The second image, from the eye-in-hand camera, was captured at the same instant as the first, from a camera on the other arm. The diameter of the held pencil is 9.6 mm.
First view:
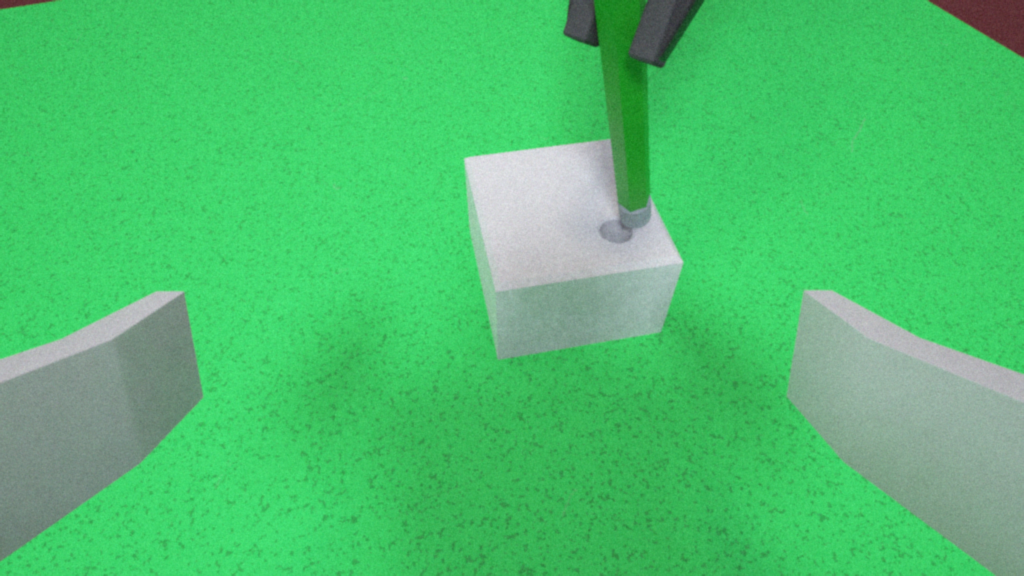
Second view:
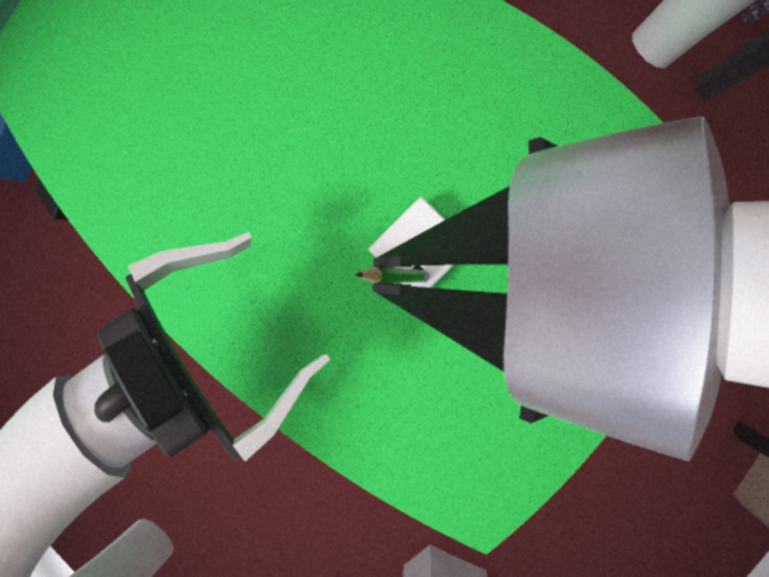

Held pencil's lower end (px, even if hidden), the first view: (635, 216)
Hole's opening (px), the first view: (616, 229)
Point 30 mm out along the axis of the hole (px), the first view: (631, 150)
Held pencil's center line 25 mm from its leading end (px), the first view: (632, 170)
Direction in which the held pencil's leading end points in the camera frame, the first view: [0.21, 0.38, 0.90]
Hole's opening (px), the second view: (418, 271)
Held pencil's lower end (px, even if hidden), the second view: (424, 276)
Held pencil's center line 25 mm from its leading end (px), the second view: (413, 275)
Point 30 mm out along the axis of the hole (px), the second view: (418, 272)
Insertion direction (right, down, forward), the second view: [0.10, -0.08, 0.99]
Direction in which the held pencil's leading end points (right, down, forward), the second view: [0.44, -0.05, 0.90]
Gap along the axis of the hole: 3.4 mm
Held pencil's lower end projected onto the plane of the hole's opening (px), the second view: (424, 276)
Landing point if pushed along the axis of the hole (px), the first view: (633, 224)

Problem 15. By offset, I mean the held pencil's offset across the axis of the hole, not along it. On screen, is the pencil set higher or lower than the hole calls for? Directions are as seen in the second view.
lower

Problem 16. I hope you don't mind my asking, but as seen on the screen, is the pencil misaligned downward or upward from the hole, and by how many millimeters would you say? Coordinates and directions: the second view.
Downward, 3.3 mm

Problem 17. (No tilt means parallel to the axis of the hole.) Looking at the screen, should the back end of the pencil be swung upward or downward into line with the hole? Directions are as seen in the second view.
downward

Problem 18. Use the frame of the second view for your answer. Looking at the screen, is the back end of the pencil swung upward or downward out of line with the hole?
upward

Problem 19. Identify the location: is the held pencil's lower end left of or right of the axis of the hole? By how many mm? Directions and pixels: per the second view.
4.9 mm right

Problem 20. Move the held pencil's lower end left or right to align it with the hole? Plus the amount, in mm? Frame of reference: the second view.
4.9 mm left

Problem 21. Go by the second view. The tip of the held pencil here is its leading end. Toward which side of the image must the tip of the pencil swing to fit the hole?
Left

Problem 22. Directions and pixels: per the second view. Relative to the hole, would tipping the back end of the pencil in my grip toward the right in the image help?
Yes

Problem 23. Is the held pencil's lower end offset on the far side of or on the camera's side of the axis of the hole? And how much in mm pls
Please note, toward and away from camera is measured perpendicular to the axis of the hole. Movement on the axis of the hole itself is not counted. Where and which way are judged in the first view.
3.5 mm to the far side

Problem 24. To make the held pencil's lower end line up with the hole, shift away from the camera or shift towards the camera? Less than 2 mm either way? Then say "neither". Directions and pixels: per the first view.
Towards
